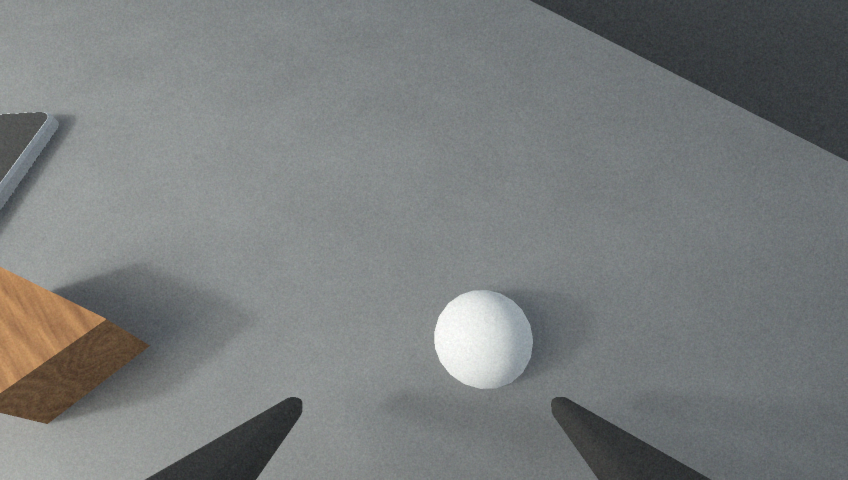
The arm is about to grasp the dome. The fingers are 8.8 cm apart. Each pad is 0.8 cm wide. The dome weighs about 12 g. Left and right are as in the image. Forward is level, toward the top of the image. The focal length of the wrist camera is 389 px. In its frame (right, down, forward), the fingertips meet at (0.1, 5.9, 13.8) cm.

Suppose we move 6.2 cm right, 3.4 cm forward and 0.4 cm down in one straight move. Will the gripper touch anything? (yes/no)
yes
